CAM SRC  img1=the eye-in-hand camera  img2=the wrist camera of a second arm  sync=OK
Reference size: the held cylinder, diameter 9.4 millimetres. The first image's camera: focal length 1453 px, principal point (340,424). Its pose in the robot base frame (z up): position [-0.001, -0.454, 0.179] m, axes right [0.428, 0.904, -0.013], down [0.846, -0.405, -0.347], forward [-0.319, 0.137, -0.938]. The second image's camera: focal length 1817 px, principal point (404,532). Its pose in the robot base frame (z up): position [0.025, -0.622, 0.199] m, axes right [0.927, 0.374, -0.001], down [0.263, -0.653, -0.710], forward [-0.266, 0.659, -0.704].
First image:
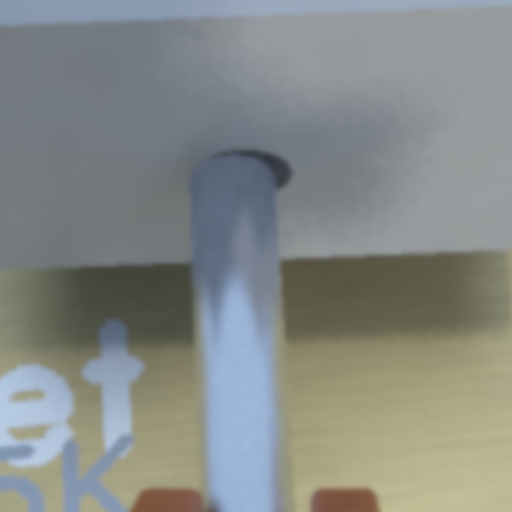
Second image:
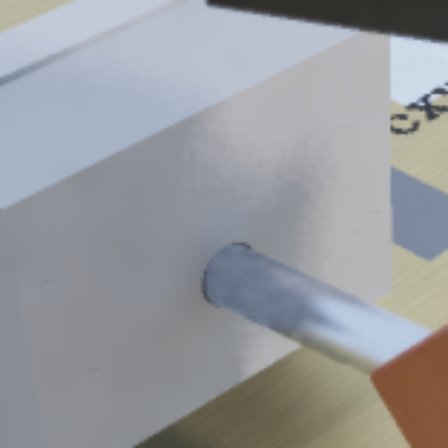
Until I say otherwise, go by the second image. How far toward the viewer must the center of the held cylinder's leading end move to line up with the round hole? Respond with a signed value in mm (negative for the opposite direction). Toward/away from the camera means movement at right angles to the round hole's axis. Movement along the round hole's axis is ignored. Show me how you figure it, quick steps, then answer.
The second image: tip at (229,274), round hole at (229,274)
The first image: tip at (232,181), round hole at (245,174)
Let g be the gap along the axis, d the offset away from the second image's camera, and s the offset downward in the second image
s ≈ 0.0 mm
In the second image it looks 0.0 mm out along the axis: 0.77 g + 0.63 d = 0.0
In the first image it looks -1.5 mm across the axis (right is positive): 0.69 d - 0.72 s = -1.5
Solving: g = 1.8 mm, d = -2.2 mm
Answer: -2.2
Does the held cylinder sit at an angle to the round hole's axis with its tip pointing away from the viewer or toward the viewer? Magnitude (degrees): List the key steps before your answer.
Tip at (229,274)
30 mm back along its center line: (375,342)
If it were straight, that would be at (371,366)
The difference has a component of 8.3 px toward the viewer
At about 4.08 px/mm, that's 8.3 / 4.08 = 2.0 mm
Its tail end leans asin(2.0 / 30) = 4° that way, so its tip points away from the viewer
Answer: away, 4°
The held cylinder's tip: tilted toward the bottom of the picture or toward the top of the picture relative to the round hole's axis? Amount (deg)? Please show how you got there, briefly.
Tip at (229,274)
30 mm back along its center line: (375,342)
If it were straight, that would be at (371,366)
The difference has a component of 22.5 px toward the top of the picture
At about 7.25 px/mm, that's 22.5 / 7.25 = 3.1 mm
Its tail end leans asin(3.1 / 30) = 6° that way, so its tip points toward the bottom of the picture
Answer: down, 6°
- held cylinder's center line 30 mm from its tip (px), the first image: (243,420)
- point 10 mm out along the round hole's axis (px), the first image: (247,253)
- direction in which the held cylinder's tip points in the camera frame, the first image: [-0.07, -0.89, 0.46]
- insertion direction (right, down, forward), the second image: [-0.71, -0.50, 0.50]
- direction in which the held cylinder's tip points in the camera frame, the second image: [-0.73, -0.39, 0.56]
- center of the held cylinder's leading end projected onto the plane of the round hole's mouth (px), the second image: (221,269)
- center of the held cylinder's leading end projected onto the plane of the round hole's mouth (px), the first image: (232,167)
